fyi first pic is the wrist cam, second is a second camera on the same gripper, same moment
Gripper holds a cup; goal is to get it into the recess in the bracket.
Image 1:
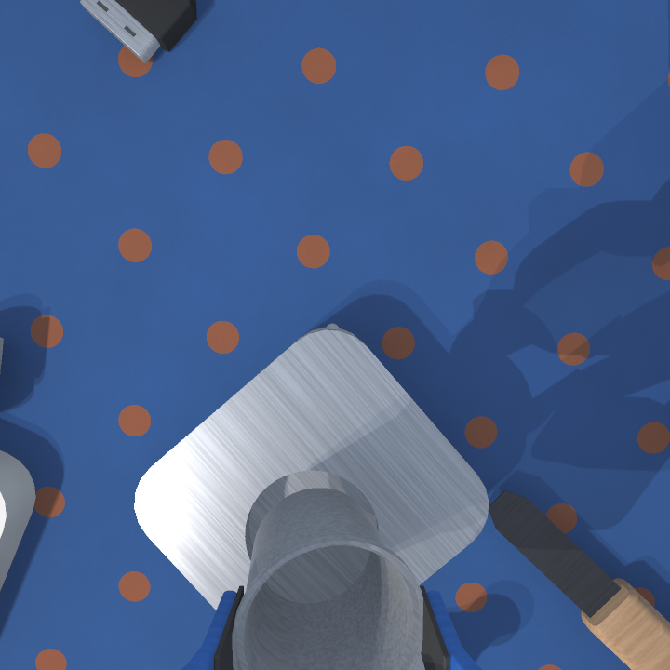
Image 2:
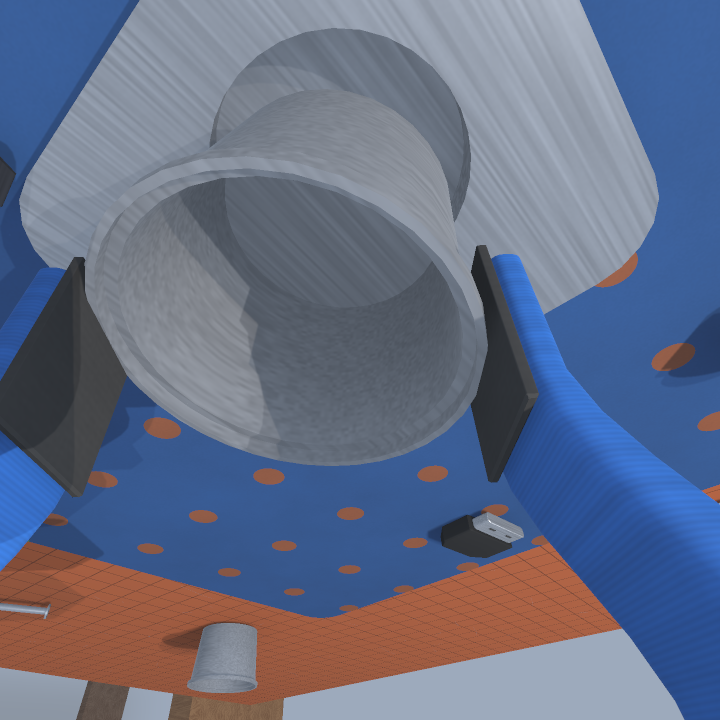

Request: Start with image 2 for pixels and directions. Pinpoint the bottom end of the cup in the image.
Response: (333, 217)
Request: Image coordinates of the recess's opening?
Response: (341, 183)
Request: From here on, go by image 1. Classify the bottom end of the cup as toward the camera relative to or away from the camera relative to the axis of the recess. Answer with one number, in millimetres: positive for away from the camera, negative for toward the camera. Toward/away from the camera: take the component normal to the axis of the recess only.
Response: -2
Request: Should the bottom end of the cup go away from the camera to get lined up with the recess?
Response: Yes
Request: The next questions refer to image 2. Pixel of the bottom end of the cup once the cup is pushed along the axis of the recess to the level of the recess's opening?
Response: (333, 193)
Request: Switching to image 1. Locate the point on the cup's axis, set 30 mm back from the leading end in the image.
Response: (330, 624)
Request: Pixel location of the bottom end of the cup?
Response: (315, 546)
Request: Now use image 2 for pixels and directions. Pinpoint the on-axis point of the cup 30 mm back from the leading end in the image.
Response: (290, 338)
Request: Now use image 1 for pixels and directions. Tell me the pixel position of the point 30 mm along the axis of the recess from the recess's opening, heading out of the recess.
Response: (306, 604)
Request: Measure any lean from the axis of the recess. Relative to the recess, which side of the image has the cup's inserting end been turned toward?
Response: Left
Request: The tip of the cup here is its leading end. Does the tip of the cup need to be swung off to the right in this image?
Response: Yes.
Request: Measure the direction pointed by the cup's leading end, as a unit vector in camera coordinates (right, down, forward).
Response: [-0.17, -0.07, 0.98]
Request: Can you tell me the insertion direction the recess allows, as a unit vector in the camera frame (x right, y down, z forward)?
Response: [0.00, -0.06, 1.00]
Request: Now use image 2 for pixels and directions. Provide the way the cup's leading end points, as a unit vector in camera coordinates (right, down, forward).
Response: [0.14, -0.70, 0.70]
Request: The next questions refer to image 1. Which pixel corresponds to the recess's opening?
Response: (312, 535)
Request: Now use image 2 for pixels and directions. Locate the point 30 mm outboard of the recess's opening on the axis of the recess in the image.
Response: (342, 285)
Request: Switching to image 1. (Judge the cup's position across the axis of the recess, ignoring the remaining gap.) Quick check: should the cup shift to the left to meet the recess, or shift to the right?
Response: It should shift to the left.
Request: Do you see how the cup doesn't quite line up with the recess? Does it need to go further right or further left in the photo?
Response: It needs to go further left.
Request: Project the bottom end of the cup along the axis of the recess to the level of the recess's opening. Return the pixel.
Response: (316, 530)
